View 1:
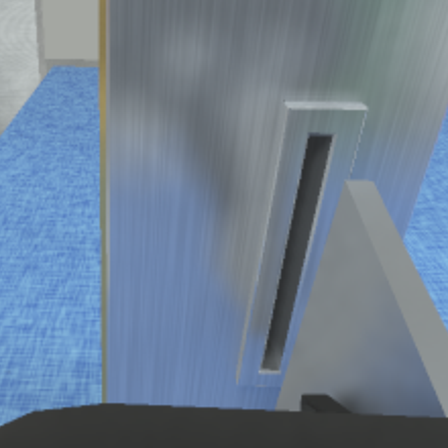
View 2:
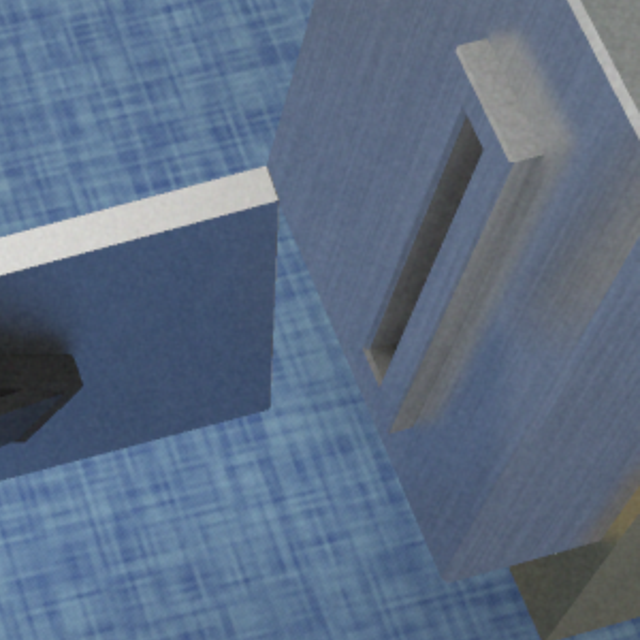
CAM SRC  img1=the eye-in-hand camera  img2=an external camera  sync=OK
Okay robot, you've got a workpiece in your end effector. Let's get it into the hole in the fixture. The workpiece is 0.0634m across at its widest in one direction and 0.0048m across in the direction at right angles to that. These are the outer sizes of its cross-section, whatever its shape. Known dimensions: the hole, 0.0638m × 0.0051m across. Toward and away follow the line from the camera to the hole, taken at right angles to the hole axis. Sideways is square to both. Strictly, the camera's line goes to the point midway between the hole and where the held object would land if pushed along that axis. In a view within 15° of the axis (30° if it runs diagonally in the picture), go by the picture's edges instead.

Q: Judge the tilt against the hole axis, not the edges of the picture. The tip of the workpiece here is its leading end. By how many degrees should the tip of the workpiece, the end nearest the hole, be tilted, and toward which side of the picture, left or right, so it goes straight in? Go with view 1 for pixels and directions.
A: 7.3° to the left
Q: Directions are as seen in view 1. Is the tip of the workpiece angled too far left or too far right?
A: Too far right
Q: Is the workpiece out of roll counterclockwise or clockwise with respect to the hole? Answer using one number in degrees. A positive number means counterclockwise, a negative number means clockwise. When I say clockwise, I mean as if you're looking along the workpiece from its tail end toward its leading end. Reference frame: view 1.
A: 0.0
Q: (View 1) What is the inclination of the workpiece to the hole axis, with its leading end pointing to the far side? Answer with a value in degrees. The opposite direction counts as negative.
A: -4.9
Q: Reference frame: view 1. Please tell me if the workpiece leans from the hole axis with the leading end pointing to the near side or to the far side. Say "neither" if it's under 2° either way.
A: Near side
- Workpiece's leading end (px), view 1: [314, 315]
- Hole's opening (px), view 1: [292, 269]
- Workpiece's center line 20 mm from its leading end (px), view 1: [332, 384]
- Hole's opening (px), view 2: [417, 258]
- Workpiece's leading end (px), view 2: [269, 297]
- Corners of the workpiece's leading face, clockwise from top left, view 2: [267, 165], [279, 199], [270, 409], [260, 379]
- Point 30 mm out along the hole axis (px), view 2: [200, 316]
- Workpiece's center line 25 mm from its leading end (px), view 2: [82, 347]
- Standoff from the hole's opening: 20.5 mm
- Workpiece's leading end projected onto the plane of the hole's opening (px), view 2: [417, 258]
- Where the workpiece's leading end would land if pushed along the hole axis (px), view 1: [292, 269]
